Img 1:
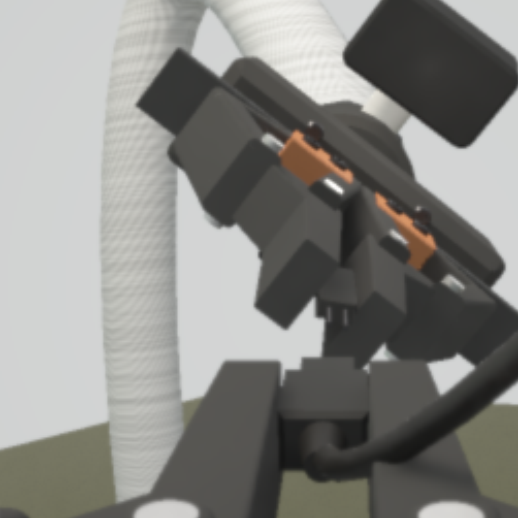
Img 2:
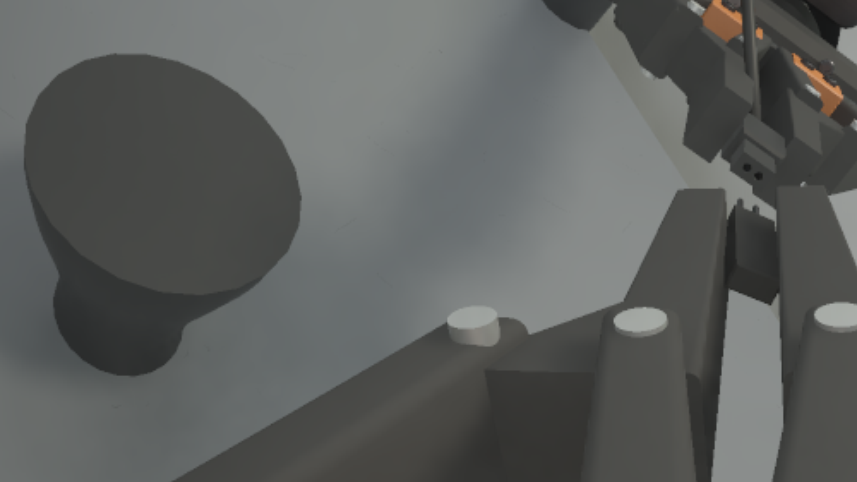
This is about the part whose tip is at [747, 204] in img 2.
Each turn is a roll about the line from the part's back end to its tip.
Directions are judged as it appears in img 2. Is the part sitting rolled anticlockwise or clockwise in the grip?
Clockwise

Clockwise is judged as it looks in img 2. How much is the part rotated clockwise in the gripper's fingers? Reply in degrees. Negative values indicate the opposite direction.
27

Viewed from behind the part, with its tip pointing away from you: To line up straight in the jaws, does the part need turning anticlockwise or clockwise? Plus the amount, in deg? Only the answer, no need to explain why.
27° anticlockwise

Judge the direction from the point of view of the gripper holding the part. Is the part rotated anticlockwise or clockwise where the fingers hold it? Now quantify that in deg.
27° clockwise

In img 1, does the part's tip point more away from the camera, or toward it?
Toward
